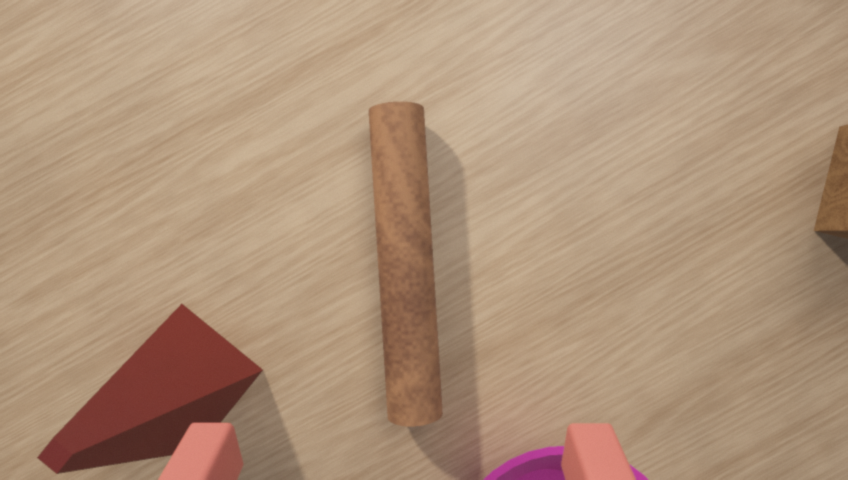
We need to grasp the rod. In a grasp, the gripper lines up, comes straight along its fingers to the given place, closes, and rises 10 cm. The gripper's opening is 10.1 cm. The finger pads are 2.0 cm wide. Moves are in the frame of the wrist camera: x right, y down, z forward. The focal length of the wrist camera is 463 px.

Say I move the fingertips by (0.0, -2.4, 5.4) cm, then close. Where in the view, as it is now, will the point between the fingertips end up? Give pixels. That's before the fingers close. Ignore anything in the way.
(407, 332)

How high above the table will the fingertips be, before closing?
2.6 cm

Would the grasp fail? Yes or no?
Yes
